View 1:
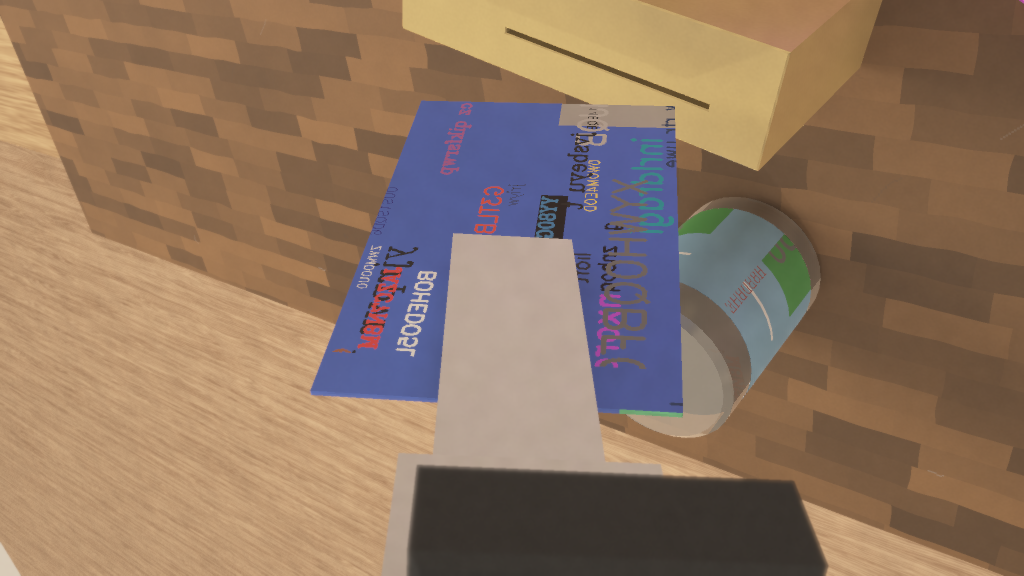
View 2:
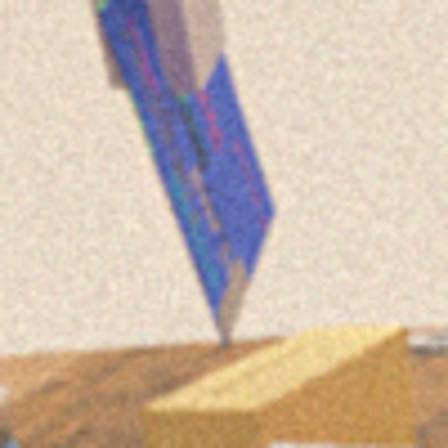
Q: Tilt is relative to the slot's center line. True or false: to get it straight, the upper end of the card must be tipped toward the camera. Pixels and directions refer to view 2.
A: False
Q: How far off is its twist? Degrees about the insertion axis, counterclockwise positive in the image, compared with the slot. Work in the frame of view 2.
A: +5.8
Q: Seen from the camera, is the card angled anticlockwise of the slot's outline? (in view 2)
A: Yes
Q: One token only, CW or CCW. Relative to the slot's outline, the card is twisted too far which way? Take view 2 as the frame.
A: CCW
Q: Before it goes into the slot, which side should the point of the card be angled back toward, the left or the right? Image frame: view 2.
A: It should be angled back toward the left.
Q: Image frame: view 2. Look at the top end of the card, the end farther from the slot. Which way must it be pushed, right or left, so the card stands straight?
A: Right
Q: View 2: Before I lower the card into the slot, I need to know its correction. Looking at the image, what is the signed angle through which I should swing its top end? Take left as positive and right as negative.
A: -11.9°
